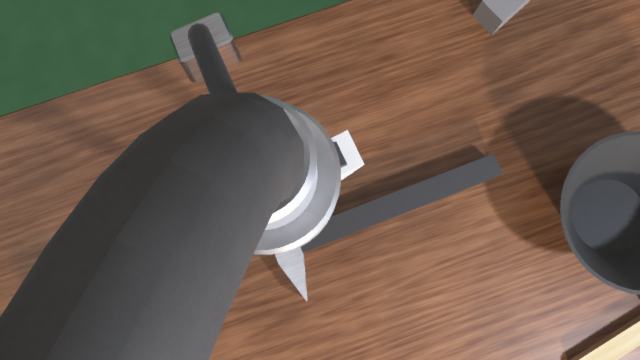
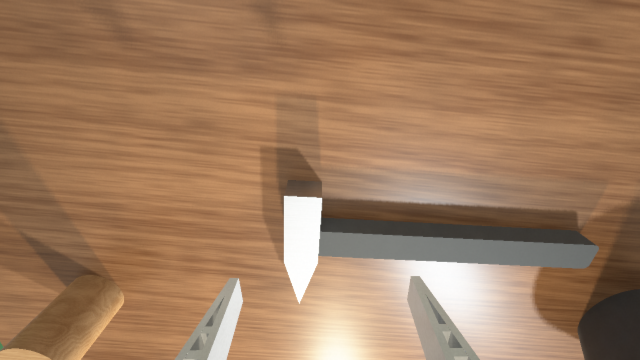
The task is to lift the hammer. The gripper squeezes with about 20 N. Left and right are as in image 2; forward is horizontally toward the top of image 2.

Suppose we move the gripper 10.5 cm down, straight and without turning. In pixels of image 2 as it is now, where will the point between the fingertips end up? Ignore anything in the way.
(323, 183)

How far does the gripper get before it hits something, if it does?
About 9.3 cm

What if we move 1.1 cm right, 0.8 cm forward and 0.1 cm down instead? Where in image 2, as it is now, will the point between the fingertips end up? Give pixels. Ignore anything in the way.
(349, 273)

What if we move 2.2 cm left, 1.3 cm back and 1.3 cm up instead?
(270, 337)

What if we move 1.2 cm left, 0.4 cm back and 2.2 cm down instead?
(300, 261)

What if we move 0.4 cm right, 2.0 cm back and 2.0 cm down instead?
(332, 287)
